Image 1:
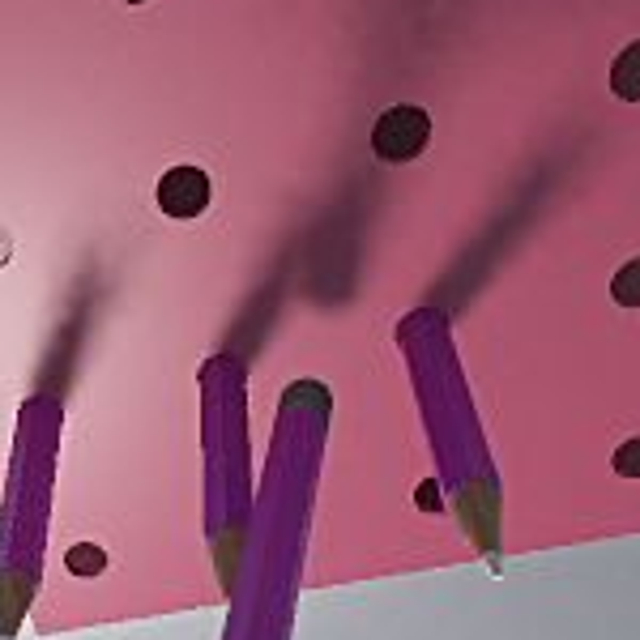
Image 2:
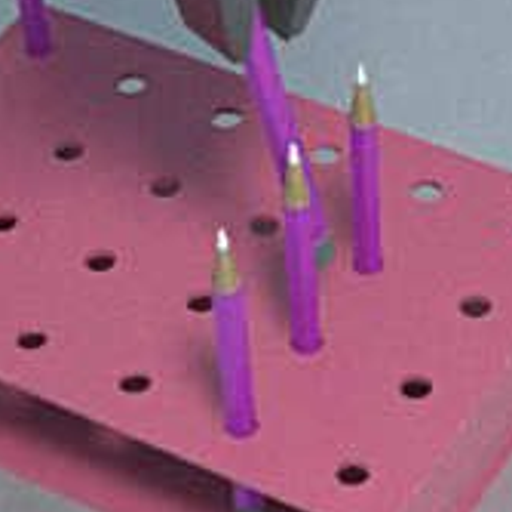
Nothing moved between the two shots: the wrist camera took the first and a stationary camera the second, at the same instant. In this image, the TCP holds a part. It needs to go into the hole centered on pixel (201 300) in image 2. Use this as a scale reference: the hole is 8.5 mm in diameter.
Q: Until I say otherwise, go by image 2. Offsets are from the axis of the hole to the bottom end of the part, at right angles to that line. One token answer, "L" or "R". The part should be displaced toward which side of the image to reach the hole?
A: L
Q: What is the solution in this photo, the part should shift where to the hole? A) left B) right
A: A
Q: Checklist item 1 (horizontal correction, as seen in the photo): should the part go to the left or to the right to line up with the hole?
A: Left
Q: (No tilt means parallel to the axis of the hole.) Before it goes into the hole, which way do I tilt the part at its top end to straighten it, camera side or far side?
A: Far side
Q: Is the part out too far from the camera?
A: No
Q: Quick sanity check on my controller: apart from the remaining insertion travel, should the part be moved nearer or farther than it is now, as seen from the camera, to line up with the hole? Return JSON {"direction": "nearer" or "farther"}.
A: {"direction": "farther"}
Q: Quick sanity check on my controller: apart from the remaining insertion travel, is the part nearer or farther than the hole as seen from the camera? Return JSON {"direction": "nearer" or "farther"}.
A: {"direction": "nearer"}
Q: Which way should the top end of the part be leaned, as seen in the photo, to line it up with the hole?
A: Right
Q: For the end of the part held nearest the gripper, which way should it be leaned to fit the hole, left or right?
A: right
